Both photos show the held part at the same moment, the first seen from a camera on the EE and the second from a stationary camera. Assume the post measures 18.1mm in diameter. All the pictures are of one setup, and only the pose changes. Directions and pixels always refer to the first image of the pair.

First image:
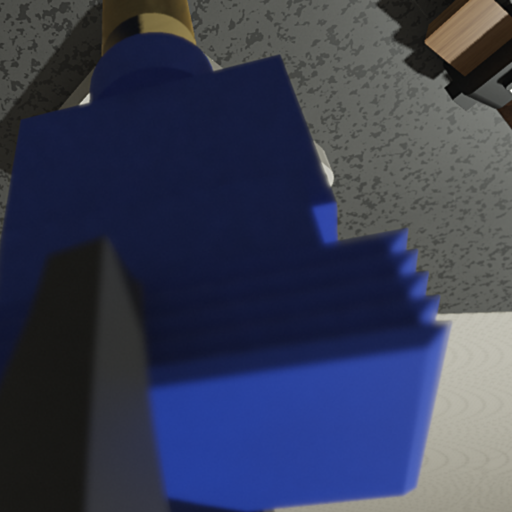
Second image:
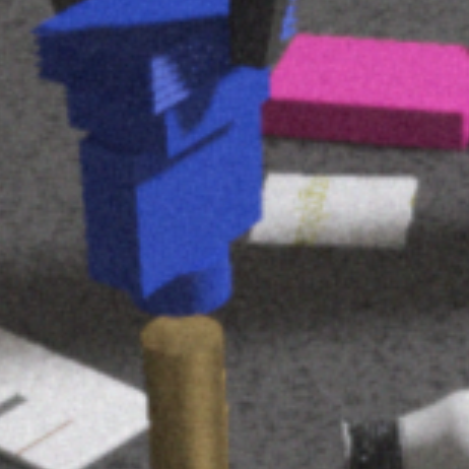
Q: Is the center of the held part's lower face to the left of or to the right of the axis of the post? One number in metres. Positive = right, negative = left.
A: 0.000

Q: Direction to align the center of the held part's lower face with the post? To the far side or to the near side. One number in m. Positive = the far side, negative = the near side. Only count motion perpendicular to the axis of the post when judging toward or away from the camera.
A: 0.000

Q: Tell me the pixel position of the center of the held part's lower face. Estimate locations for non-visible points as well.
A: (152, 90)

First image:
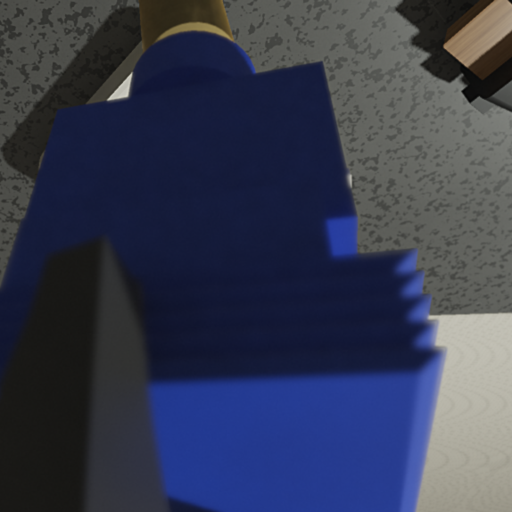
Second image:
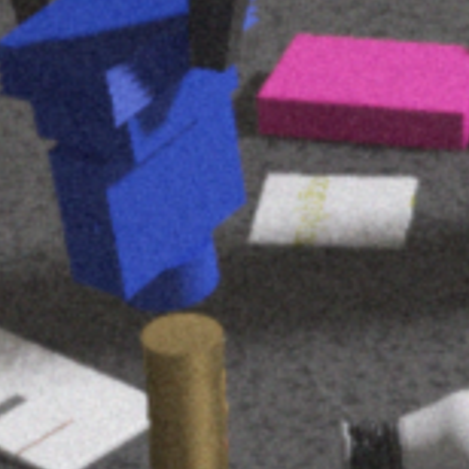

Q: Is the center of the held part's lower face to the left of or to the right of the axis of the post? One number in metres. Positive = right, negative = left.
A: 0.000

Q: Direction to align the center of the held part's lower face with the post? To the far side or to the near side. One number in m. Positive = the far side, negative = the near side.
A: 0.003

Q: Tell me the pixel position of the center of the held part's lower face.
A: (192, 89)
